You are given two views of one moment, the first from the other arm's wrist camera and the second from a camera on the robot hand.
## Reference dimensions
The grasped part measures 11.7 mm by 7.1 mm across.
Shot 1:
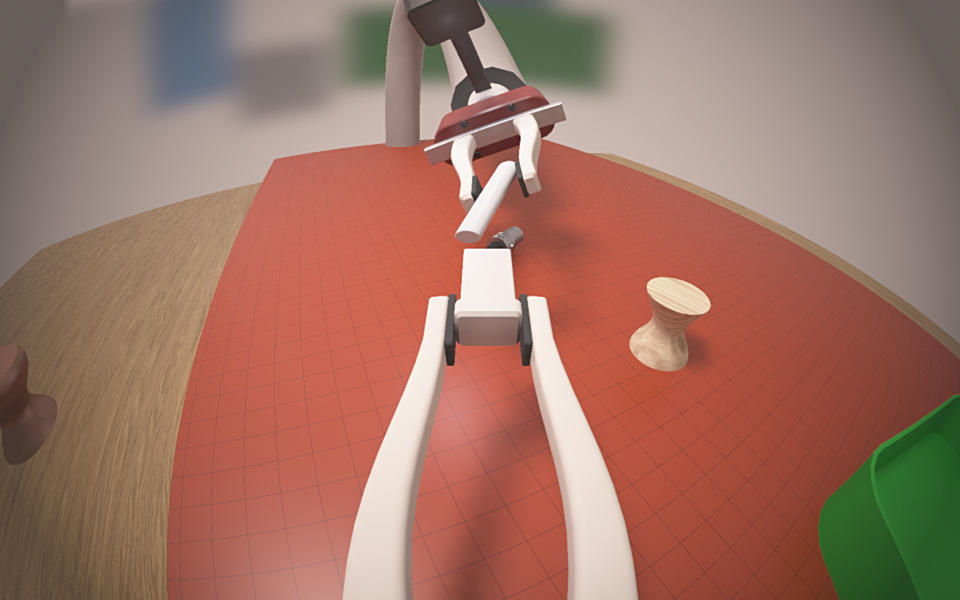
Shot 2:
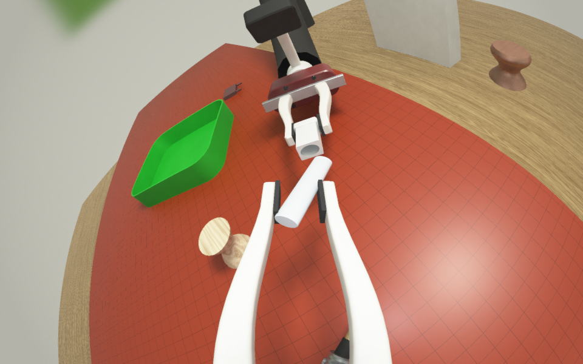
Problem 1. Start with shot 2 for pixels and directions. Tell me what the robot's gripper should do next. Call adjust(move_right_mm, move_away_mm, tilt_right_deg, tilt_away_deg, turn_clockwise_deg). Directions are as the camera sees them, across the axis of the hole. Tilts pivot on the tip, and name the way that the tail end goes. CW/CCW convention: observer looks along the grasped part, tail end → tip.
adjust(-7.5, 2.0, 23, 7, -21)
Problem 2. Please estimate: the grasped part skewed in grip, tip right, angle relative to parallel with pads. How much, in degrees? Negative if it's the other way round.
24
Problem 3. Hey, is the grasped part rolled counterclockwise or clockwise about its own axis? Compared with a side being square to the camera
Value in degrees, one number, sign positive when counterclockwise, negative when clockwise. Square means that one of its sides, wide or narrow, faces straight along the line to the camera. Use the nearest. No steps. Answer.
22
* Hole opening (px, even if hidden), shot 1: (487, 262)
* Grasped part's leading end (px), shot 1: (467, 237)
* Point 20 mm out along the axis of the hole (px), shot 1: (486, 233)
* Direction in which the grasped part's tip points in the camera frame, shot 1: [-0.36, 0.75, -0.56]
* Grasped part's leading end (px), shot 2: (323, 161)
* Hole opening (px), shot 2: (309, 150)
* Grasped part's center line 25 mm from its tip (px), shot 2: (308, 184)
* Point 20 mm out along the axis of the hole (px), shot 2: (311, 168)
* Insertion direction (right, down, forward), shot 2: [0.00, -0.65, 0.76]
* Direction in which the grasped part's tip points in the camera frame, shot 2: [0.41, -0.56, 0.72]
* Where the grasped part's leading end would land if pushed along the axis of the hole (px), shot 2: (320, 146)
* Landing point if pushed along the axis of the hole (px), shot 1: (465, 261)
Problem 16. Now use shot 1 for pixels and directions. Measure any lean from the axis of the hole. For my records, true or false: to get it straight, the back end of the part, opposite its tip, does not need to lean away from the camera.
False
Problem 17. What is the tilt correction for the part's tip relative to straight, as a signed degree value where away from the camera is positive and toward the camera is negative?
-13°
